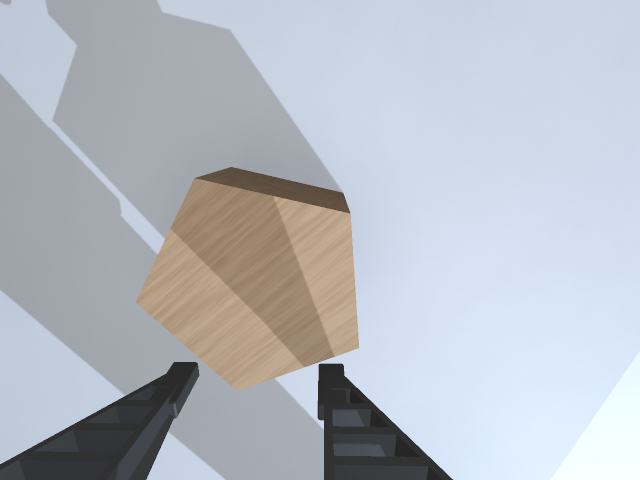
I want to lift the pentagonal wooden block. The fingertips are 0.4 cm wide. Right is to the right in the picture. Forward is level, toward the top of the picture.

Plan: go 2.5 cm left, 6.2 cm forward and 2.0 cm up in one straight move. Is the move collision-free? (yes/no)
no
